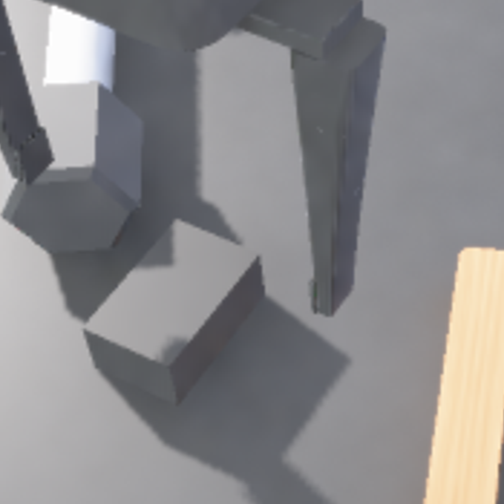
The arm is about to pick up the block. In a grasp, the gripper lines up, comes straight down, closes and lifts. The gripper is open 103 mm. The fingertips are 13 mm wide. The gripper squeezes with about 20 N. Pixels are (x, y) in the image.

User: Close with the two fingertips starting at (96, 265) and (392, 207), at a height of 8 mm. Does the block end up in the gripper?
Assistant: No.
